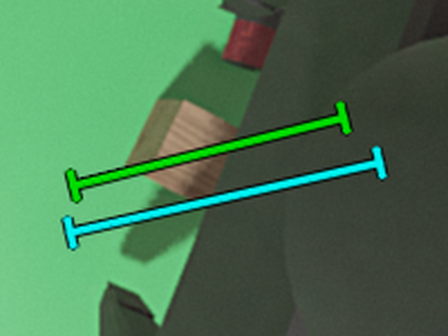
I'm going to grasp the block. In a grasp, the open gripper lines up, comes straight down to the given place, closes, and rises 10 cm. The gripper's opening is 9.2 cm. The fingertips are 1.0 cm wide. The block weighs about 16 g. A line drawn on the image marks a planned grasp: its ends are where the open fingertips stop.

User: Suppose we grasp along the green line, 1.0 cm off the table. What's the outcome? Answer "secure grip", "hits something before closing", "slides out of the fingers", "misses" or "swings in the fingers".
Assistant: secure grip
